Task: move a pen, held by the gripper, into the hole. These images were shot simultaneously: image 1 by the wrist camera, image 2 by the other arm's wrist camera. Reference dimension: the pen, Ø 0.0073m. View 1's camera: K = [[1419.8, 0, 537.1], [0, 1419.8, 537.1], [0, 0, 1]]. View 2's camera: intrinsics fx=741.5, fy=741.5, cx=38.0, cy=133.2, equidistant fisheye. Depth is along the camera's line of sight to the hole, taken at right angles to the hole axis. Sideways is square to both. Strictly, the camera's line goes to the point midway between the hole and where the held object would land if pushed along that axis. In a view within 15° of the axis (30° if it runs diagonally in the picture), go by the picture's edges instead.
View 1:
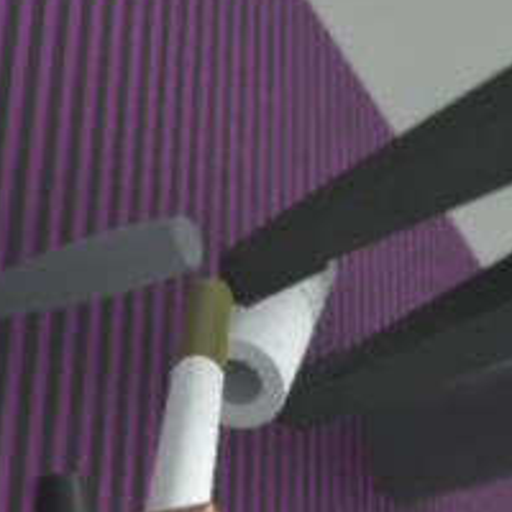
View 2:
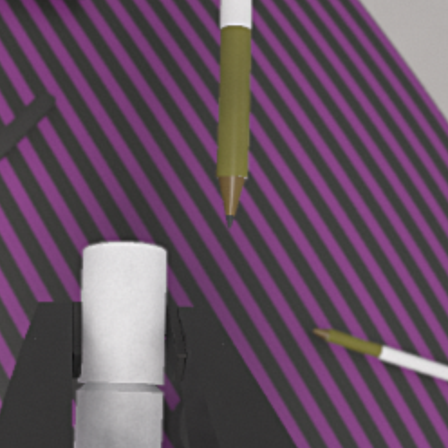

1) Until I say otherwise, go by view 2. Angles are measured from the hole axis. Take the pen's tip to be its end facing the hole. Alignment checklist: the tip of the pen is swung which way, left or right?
left
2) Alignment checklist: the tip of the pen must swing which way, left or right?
right
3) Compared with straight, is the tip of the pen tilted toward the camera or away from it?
The tip is tilted 11° away from the camera.
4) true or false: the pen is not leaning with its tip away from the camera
false
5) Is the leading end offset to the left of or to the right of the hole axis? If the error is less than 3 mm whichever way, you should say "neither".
Right
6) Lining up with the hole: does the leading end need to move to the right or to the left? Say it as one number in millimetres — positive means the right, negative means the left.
-24
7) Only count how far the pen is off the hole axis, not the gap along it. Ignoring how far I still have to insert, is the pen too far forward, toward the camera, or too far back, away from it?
It's too far forward.
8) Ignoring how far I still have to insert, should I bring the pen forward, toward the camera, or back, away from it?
I should bring it back.
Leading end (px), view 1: (213,276)
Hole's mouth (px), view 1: (234,384)
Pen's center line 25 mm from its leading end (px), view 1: (206,326)
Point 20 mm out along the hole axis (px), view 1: (210,436)
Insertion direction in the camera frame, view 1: [0.04, -0.55, 0.83]
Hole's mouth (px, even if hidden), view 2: (124,250)
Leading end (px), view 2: (229,228)
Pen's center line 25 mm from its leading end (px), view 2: (233,120)
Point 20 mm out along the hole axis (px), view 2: (126,167)
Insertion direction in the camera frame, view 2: [-0.05, 0.94, -0.35]
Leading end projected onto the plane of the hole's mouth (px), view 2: (229,248)
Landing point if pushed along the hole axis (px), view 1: (220,265)
